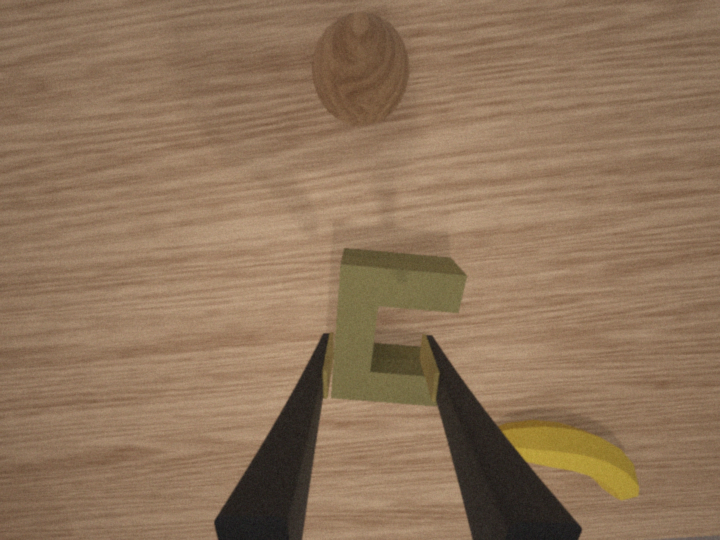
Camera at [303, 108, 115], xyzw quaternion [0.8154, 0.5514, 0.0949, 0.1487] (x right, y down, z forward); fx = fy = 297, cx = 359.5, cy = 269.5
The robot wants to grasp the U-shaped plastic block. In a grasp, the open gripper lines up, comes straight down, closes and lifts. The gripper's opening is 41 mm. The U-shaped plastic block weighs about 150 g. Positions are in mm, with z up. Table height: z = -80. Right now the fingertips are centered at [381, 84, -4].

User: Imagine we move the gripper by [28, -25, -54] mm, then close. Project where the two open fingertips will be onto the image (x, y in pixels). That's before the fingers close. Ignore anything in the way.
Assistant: [323, 342] and [383, 343]

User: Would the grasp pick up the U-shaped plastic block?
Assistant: Yes
